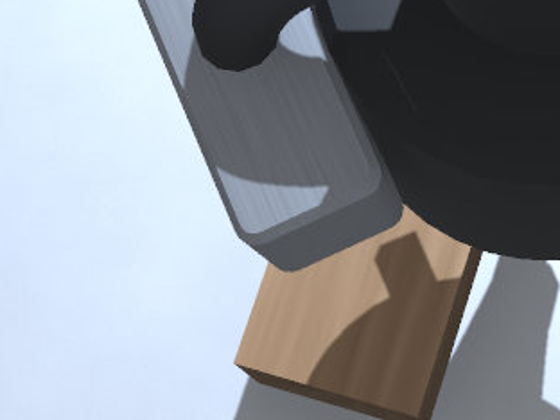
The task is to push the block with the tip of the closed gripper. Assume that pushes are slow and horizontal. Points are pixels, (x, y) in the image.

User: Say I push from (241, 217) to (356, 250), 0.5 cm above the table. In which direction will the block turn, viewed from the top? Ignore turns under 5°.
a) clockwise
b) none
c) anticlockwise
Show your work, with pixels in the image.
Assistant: In the image, it goes mostly right.
The center of mass is at (367, 296). Projected to the push's height, it's at (372, 305).
The push's line passes above the center of mass.
Pushing right, above the center of mass, turns it clockwise.
Answer: a
